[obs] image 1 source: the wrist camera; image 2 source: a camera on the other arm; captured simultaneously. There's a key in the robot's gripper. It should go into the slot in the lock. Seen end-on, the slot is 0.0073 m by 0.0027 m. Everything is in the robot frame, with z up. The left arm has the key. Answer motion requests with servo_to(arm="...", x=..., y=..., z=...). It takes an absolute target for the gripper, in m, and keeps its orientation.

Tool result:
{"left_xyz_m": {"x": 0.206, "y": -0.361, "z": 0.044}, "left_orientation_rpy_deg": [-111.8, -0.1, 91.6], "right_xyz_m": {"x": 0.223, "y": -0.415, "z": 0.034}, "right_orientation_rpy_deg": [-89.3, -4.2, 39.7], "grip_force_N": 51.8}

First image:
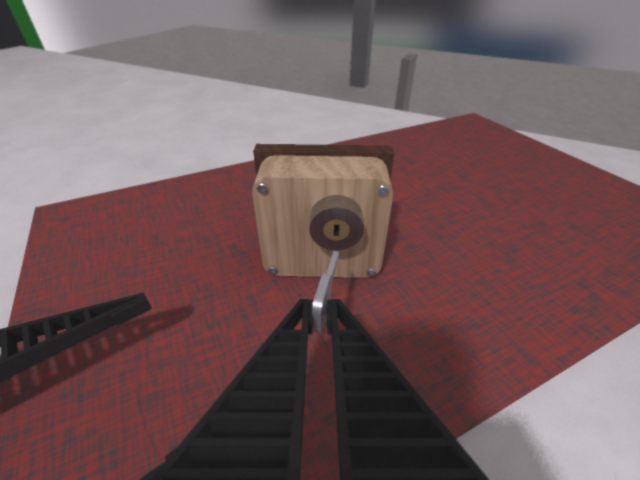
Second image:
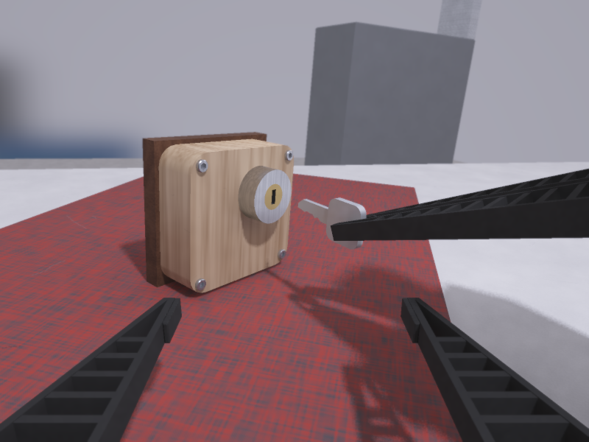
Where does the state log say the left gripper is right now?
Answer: {"x": 0.206, "y": -0.361, "z": 0.044}
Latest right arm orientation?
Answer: [-89.3, -4.2, 39.7]
